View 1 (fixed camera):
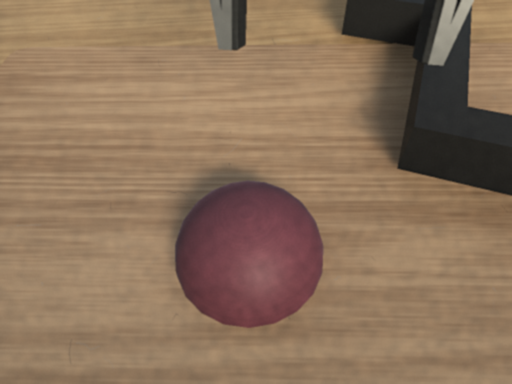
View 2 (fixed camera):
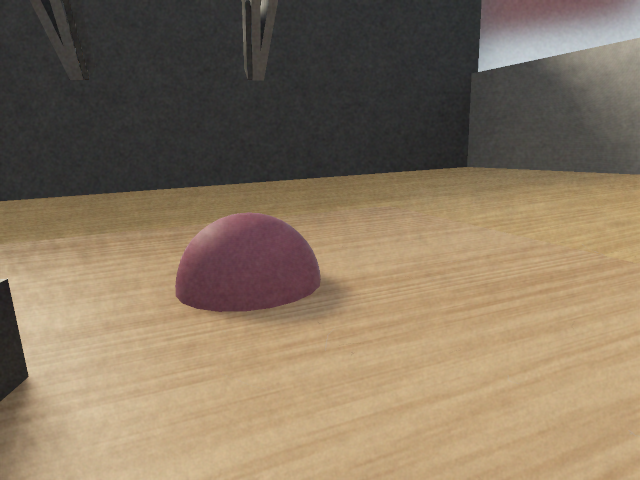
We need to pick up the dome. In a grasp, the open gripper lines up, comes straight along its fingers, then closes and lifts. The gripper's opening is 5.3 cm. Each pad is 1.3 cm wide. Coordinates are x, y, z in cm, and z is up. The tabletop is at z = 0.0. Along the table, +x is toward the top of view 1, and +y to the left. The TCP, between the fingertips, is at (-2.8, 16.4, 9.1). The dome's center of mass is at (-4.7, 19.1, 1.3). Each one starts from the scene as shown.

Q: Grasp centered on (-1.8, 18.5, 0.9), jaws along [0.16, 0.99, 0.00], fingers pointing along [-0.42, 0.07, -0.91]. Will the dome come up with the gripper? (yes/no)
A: no

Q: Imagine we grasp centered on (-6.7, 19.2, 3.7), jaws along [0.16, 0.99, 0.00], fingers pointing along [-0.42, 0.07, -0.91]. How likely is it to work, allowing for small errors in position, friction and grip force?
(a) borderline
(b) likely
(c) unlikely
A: c
